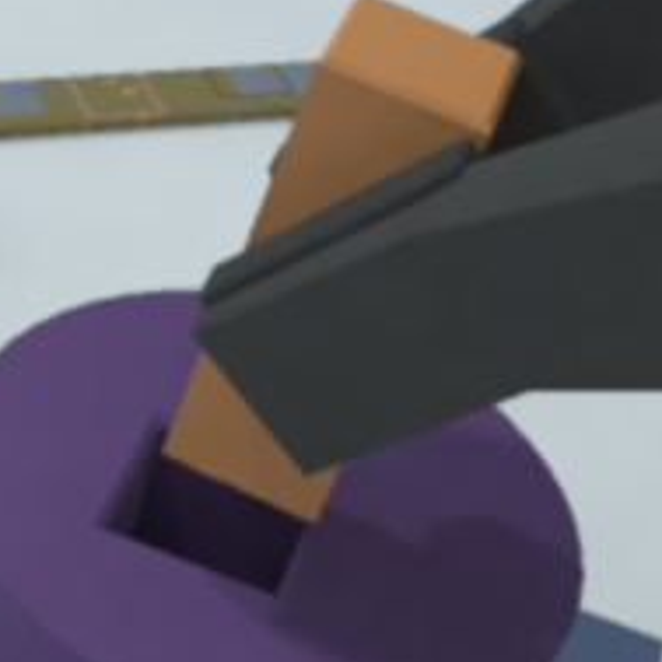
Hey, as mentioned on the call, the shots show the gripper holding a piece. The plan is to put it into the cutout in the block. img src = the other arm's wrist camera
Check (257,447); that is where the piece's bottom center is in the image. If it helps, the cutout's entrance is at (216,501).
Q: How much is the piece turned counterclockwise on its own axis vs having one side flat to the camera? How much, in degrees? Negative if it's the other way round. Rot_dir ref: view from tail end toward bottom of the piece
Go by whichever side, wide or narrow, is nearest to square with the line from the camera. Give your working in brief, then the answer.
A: Across its bottom, its midline runs from (190,417) to (324,478)
Square to the camera, that would run from (190,418) to (325,477)
So it's rolled about 2° clockwise
Final answer: -2

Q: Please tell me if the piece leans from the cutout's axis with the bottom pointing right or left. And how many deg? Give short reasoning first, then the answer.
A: Bottom at (257,447)
30 mm back along its center line: (356,213)
If it were straight, that would be at (322,210)
The difference has a component of 33.5 px right
At about 10.84 px/mm, that's 33.5 / 10.84 = 3.1 mm
Its tail end leans asin(3.1 / 30) = 6° that way, so its bottom points left
Final answer: 6° left

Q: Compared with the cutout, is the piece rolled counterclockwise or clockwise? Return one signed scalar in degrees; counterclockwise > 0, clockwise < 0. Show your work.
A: Across its bottom, its midline runs from (190,417) to (324,478)
Matched to the cutout, that would run from (190,416) to (324,478)
So it's rolled about 0°
Final answer: 0

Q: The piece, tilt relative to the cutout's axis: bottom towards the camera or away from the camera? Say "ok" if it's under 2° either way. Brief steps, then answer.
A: If it were straight, the piece would be seen about 50° from end-on
It's seen about 53° from end-on
Its tail end leans 53 - 50 = 3° away from the camera, so its bottom points towards the camera
Final answer: Towards

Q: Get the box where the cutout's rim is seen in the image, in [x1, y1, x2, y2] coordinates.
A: [104, 418, 325, 591]

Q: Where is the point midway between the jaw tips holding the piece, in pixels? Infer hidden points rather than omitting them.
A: (302,296)

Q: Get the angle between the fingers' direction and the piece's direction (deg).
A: 34

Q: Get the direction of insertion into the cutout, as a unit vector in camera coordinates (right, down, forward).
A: [-0.12, 0.82, 0.55]

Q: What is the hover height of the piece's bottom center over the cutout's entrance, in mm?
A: 8.6

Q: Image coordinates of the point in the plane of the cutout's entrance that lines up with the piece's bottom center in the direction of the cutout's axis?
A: (240,509)

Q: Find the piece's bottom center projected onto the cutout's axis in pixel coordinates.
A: (233,439)
